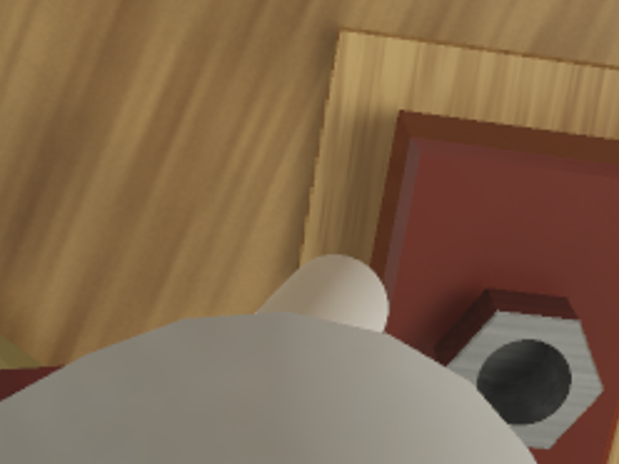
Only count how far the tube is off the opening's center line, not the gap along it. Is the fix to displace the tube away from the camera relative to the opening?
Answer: Yes

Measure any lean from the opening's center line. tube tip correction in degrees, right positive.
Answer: -8

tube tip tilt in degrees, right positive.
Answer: 8

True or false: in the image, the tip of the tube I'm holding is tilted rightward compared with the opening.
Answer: True

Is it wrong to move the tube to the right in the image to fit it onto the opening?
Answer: No

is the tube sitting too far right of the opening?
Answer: no

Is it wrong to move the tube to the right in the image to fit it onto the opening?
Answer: No

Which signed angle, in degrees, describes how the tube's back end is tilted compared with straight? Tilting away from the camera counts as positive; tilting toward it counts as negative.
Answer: -17°

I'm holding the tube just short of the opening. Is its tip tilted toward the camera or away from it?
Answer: Away from the camera.
